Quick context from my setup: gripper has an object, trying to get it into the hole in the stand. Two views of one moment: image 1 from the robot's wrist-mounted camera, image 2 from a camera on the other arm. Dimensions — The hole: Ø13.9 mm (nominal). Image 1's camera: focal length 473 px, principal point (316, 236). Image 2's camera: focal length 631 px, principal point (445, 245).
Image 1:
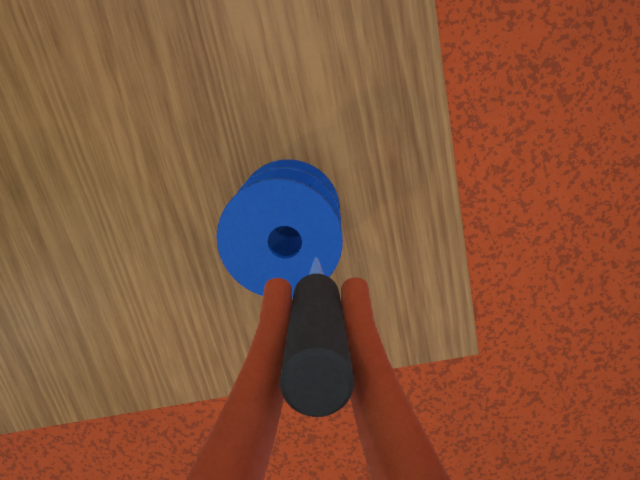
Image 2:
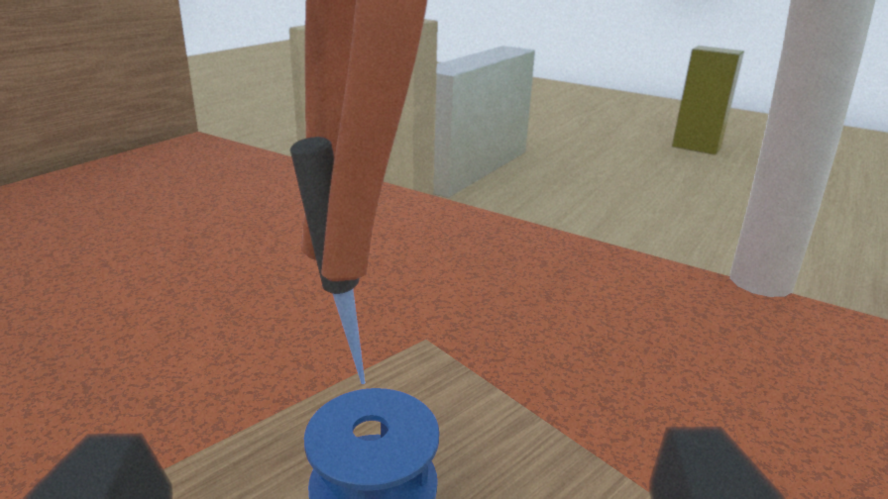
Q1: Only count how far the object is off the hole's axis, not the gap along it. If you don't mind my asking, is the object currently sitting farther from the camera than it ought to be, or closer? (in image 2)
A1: farther

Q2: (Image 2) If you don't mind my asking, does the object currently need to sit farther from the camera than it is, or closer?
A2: closer

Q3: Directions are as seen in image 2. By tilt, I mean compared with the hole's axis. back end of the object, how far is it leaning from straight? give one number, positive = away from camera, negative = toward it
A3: -2°

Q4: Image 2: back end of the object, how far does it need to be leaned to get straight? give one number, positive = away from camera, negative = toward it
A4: +2°

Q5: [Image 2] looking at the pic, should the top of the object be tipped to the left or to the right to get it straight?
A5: right

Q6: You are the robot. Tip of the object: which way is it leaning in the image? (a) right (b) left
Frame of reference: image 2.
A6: a
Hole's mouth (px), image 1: (284, 242)
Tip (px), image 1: (316, 259)
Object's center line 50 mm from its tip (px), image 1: (316, 299)
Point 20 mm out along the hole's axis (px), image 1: (280, 260)
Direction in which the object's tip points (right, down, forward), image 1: [0.00, -0.17, 0.99]
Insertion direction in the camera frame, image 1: [0.03, -0.31, 0.95]
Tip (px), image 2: (363, 382)
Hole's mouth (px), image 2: (370, 427)
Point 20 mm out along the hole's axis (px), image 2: (369, 386)
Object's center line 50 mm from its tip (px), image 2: (339, 275)
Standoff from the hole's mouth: 11 mm
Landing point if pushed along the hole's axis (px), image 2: (363, 404)
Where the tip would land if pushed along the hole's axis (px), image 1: (317, 249)
